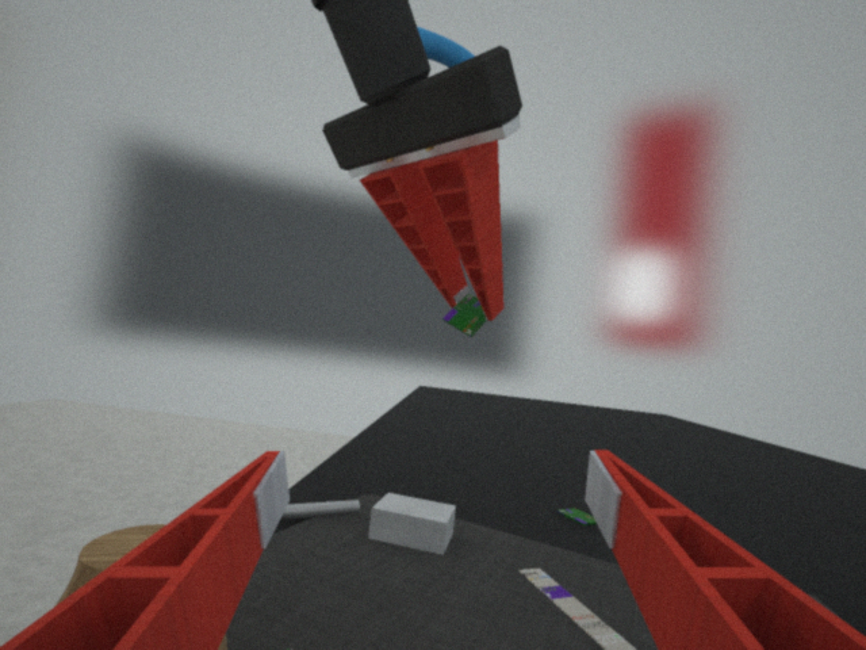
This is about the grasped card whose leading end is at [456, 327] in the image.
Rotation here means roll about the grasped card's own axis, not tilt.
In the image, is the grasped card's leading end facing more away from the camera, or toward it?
toward
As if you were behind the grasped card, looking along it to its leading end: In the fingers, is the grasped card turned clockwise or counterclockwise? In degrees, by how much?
counterclockwise, 31 deg
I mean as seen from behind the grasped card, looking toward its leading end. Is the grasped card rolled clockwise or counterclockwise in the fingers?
counterclockwise
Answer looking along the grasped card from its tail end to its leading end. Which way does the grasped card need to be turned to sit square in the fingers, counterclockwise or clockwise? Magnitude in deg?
clockwise, 31 deg
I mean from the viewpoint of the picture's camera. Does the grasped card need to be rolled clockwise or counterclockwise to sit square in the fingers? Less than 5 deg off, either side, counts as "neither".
counterclockwise
